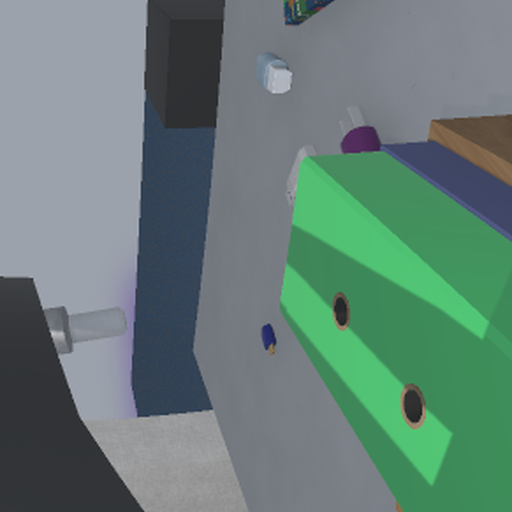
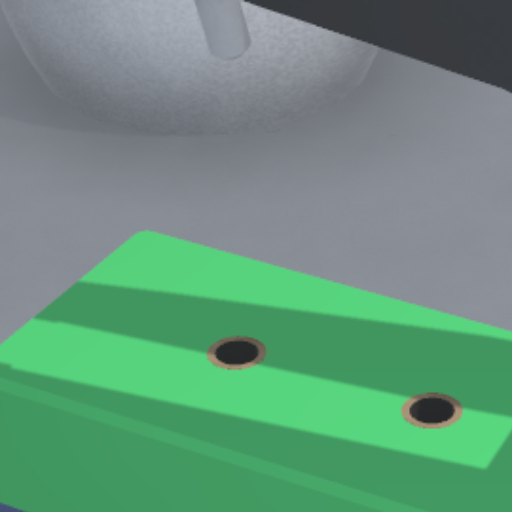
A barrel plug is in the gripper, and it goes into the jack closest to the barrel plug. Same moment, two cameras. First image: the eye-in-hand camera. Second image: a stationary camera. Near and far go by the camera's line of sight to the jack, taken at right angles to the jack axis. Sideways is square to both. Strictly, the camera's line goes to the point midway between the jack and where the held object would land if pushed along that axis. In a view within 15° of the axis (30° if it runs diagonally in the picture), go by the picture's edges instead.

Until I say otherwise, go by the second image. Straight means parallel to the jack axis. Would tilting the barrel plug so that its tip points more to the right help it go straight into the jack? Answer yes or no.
no
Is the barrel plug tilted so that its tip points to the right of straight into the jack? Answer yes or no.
yes
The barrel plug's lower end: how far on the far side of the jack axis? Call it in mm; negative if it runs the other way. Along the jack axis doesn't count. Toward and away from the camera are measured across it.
3.0
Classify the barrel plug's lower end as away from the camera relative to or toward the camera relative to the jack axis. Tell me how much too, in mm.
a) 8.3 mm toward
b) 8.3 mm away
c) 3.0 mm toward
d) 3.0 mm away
d
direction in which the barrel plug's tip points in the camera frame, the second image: [0.14, 0.68, 0.72]
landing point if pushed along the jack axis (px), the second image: [251, 340]
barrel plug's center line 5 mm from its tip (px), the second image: [222, 18]
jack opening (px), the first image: [341, 311]
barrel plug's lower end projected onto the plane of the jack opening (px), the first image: [344, 297]
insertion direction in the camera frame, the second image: [-0.03, 0.80, 0.60]
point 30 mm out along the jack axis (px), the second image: [223, 164]
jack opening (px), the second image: [236, 352]
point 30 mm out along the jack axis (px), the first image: [201, 329]
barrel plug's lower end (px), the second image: [232, 50]
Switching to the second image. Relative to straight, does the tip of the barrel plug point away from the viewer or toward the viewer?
away
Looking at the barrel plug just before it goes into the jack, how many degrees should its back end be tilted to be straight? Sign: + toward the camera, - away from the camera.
-8°
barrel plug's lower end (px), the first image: [125, 320]
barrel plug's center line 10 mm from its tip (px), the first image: [72, 328]
